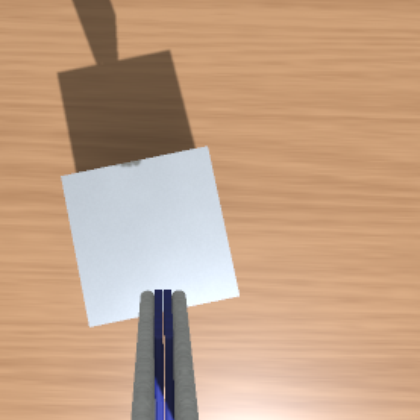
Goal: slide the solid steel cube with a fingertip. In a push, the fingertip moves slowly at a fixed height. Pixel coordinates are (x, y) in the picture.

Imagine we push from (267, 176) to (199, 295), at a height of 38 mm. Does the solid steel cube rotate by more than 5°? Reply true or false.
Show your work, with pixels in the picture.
In the picture, it goes mostly down.
The center of mass is at (150, 226).
The push's line passes right of the center of mass.
Pushing down, right of the center of mass, turns it clockwise.
Answer: true
